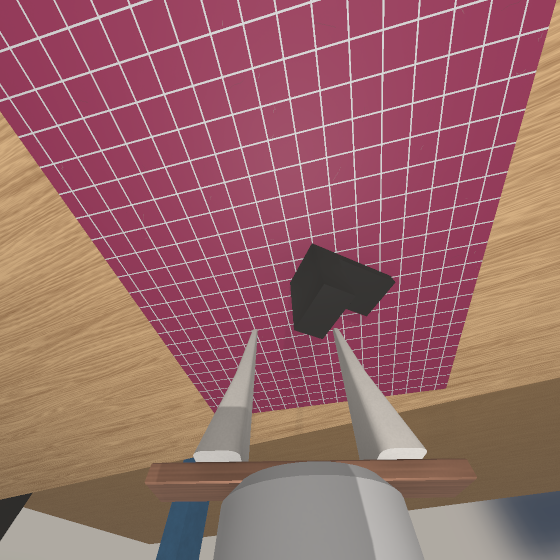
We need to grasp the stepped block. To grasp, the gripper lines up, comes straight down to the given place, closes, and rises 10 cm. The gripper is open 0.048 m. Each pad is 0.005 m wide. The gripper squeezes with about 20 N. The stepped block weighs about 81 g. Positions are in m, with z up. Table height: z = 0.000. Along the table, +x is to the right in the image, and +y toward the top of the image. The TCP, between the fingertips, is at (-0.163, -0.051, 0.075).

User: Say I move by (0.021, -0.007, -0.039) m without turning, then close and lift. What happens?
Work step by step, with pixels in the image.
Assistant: Open fingertips: (288, 301) and (349, 300)
Their height above the table: 0.035 m
Way in: clear.
The fingers overlap it by 0.026 m from their tips.
Width at the pads: 0.029 m
Once gripped, the pads press on it about 5° from head-on.
Weight: about 81 g
Center of mass: (328, 287), 0.016 m horizontally from the middle of where it's gripped
The pads can hold that.
Answer: It's held firmly, and lifts cleanly.

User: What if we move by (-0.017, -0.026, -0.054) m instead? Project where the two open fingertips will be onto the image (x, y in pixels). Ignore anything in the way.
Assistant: (244, 308) and (298, 307)

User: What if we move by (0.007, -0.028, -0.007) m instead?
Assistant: (270, 351) and (336, 350)

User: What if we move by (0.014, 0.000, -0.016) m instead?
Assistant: (279, 314) and (349, 313)

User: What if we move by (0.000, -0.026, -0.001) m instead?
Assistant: (259, 357) and (328, 356)

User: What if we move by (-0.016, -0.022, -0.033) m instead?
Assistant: (241, 321) and (301, 320)

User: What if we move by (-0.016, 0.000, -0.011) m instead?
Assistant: (235, 319) and (306, 318)

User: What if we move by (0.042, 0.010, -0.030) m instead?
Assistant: (318, 290) and (384, 289)

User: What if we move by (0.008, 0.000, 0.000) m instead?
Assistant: (270, 331) and (345, 330)
